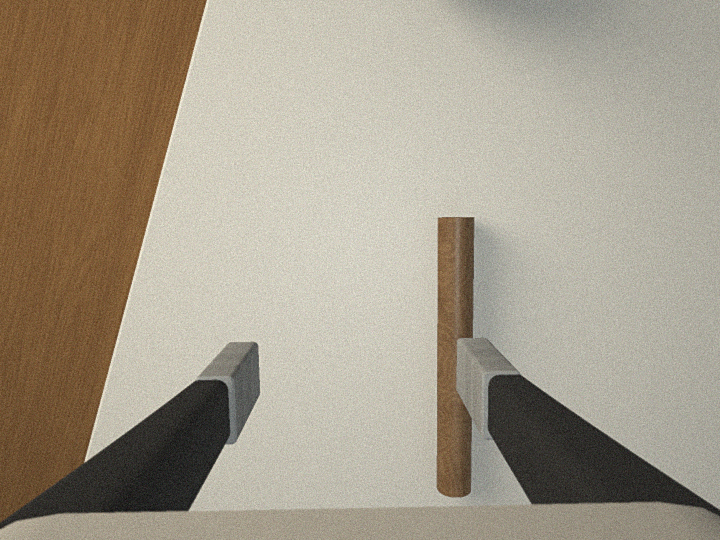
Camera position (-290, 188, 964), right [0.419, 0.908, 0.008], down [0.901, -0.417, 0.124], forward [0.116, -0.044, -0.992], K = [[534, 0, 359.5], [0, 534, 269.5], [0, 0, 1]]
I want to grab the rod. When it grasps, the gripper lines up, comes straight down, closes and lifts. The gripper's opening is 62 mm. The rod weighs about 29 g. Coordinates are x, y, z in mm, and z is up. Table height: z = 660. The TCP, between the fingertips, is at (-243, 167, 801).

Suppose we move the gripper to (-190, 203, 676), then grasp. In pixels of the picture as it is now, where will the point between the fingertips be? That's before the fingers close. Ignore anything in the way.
(455, 357)

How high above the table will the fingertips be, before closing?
16 mm

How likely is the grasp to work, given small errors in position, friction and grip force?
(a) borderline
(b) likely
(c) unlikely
a

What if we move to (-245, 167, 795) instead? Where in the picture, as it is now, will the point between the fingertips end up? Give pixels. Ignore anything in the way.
(355, 358)

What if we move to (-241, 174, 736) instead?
(374, 320)
